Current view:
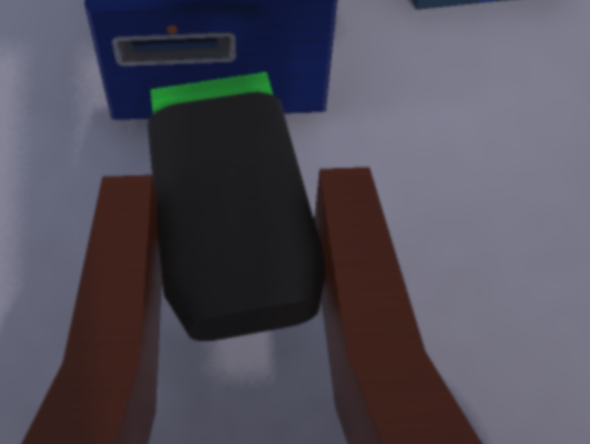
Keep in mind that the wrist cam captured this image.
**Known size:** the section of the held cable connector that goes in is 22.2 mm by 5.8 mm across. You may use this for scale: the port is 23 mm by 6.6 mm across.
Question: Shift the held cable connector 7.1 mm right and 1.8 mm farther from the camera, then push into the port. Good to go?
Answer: Not yet. That move goes the wrong way. Swing the held cable connector's rear end 8° left, pivoting on its leading end. Move the held cable connector 7.1 mm left and 1.8 mm farther from the camera. Then guide it straight in.
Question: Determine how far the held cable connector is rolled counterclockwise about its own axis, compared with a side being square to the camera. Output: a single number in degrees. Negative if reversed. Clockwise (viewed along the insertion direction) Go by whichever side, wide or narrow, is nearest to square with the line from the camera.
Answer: -4
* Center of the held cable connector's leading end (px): (209, 89)
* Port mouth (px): (174, 49)
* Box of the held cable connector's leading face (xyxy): [150, 71, 266, 107]
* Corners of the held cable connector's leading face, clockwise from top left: (150, 88), (266, 71), (266, 90), (153, 107)
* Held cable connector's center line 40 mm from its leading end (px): (250, 301)
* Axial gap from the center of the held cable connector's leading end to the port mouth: 11.9 mm
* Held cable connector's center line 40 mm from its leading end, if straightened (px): (211, 303)
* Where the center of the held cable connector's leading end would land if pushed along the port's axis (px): (209, 44)
